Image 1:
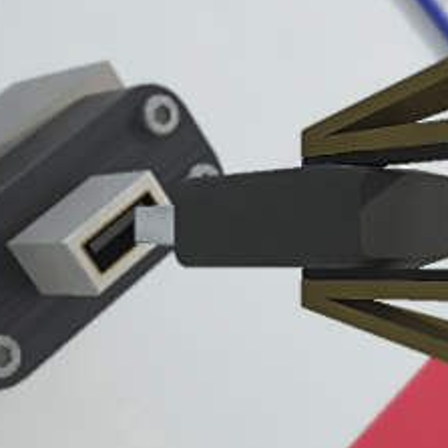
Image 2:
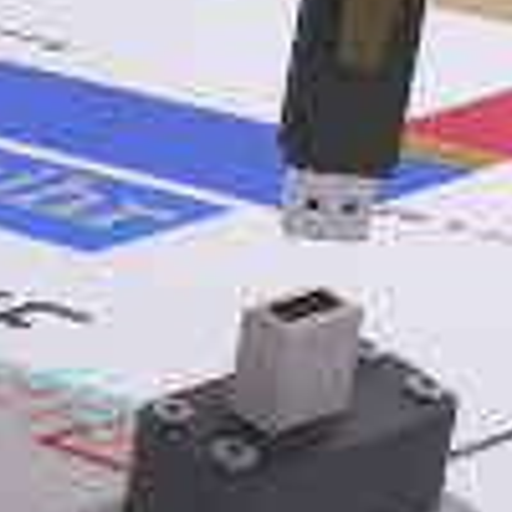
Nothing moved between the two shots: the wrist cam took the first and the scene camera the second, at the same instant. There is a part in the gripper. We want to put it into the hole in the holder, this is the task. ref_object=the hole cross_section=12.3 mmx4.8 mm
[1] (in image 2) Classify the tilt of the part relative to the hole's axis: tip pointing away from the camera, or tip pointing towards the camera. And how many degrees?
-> 0.0°

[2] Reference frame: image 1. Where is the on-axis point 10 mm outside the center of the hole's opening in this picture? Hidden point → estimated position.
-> (164, 230)

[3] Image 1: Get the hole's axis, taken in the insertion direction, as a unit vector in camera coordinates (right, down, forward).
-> [-0.62, 0.00, 0.78]

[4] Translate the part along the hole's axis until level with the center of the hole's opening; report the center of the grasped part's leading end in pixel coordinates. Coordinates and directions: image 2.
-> (309, 305)

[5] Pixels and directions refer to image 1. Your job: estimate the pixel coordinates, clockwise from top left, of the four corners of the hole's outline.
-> (81, 245), (148, 190), (166, 219), (101, 274)

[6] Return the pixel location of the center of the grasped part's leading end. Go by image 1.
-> (176, 226)

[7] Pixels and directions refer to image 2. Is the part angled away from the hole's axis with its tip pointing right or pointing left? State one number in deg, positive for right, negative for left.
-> 0.0

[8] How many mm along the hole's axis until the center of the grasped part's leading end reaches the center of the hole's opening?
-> 11.7 mm

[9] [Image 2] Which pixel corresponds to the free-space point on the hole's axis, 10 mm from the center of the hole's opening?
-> (315, 245)

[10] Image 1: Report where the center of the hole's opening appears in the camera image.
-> (125, 232)

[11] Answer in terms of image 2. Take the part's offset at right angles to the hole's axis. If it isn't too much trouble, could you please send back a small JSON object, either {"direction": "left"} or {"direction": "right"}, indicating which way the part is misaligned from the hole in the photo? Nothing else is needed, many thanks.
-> {"direction": "right"}

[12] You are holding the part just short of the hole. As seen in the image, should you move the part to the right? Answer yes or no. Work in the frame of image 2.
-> No

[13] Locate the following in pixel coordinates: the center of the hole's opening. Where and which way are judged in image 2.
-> (304, 306)

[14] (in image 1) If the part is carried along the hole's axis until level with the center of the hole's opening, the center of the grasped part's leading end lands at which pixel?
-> (130, 228)

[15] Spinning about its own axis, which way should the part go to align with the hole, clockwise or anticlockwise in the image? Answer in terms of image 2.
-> It should go anticlockwise.

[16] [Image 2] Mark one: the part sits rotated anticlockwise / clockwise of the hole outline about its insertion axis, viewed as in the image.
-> clockwise

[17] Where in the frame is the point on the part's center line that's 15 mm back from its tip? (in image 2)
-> (338, 140)

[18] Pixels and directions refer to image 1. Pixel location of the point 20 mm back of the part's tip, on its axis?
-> (268, 222)

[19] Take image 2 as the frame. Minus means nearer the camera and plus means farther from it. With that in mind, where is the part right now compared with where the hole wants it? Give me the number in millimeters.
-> +0.7 mm

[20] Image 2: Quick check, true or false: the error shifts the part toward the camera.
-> False

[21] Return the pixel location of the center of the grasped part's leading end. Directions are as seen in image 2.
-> (322, 233)
